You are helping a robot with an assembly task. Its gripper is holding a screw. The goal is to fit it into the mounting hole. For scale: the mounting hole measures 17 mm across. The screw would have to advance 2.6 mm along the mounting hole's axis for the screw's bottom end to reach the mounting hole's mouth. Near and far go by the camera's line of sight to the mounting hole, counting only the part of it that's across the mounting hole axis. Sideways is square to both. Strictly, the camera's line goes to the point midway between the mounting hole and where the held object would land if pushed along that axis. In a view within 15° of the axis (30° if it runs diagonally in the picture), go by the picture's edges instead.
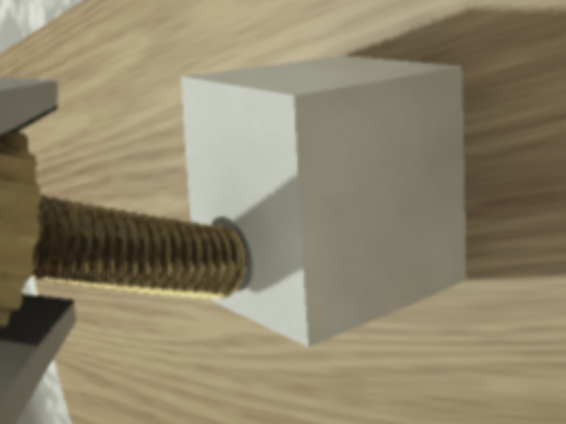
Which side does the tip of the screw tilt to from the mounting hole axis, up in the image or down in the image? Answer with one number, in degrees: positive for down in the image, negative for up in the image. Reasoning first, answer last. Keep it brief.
Tip at (224, 263)
50 mm back along its center line: (10, 231)
If it were straight, that would be at (4, 317)
The difference has a component of 81.1 px up in the image
At about 5.49 px/mm, that's 81.1 / 5.49 = 14.8 mm
Its rear end leans asin(14.8 / 50) = 17° that way, so its tip points down in the image
=> 17
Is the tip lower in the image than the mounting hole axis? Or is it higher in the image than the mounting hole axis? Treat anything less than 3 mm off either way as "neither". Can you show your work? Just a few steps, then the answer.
Tip at (224, 263), mounting hole at (229, 254)
Gap along the axis ≈ 2.6 mm
Pushed straight in, it lands at (234, 260)
Its miss has a component of 7.6 px down in the image
Scale that way ≈ 4.61 px/mm
Offset = 7.6 / 4.61 = 1.6 mm
=> neither
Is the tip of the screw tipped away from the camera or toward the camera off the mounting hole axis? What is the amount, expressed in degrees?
away, 10 degrees
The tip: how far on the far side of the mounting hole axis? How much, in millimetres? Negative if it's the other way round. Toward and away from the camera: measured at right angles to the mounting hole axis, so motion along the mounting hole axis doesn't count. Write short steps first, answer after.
Tip at (224, 263), mounting hole at (229, 254)
Gap along the axis ≈ 2.6 mm
Pushed straight in, it lands at (234, 260)
Its miss has a component of 3.3 px toward the camera
Scale that way ≈ 2.41 px/mm
Offset = 3.3 / 2.41 = 1.4 mm
=> -1.4
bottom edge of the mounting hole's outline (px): (240, 291)
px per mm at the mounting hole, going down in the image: 4.6
